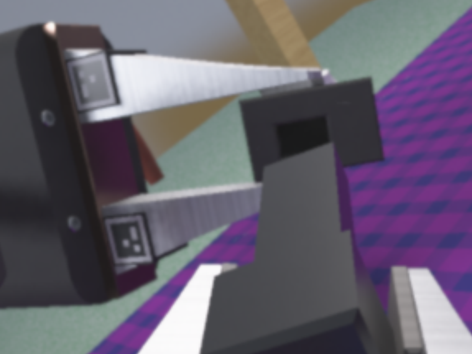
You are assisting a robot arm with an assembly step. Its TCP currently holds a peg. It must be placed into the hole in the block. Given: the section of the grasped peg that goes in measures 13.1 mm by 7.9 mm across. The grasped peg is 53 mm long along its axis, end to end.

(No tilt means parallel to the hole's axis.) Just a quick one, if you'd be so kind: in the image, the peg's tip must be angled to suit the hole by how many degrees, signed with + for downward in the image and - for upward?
+21°
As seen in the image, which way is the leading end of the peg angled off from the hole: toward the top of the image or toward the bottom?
top
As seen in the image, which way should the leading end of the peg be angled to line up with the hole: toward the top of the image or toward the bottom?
bottom
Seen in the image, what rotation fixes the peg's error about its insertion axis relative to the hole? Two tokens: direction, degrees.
clockwise 12
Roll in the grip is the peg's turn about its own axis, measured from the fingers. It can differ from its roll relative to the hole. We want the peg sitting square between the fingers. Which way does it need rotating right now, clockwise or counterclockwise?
It needs rotating clockwise, by 22°.
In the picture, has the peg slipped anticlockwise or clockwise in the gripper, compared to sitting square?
anticlockwise
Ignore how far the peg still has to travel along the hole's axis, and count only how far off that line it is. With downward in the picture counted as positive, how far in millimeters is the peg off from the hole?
+2.7 mm
